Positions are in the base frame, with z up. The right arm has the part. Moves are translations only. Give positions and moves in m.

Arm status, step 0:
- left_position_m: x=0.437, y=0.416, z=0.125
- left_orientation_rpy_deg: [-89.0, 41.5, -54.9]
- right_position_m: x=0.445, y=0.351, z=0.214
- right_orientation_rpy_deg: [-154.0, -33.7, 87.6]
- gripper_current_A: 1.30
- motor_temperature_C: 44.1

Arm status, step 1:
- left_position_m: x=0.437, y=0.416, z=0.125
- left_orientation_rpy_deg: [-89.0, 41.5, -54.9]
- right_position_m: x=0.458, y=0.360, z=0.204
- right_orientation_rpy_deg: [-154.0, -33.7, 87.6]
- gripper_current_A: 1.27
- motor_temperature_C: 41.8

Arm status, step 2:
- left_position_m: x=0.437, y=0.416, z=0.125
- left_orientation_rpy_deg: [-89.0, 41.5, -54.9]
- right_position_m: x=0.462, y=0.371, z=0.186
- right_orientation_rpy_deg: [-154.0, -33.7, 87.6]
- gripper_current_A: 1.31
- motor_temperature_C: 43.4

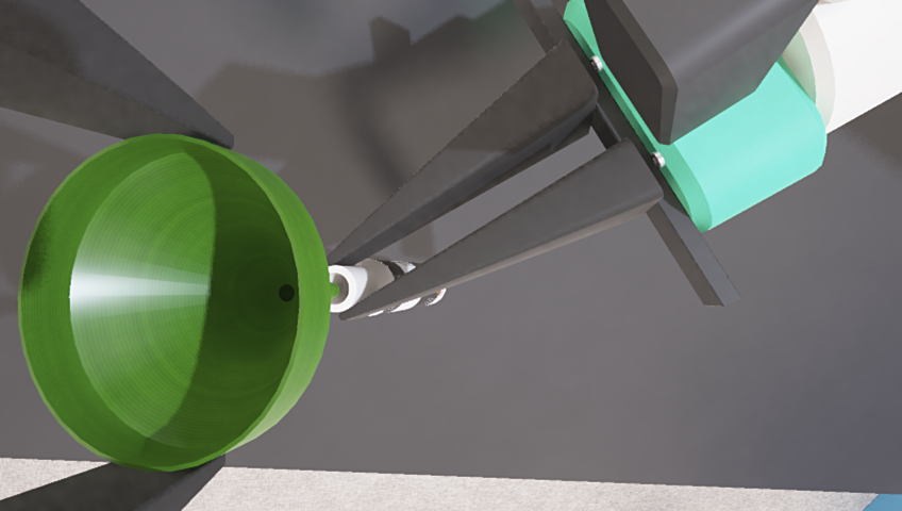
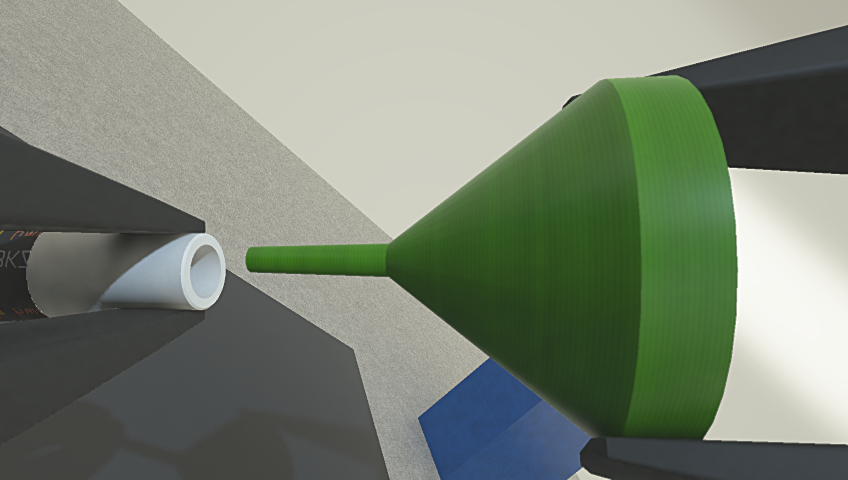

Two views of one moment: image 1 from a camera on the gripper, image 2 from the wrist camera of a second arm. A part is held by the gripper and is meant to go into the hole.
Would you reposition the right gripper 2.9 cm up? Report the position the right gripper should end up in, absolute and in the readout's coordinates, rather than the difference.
x=0.462, y=0.371, z=0.215
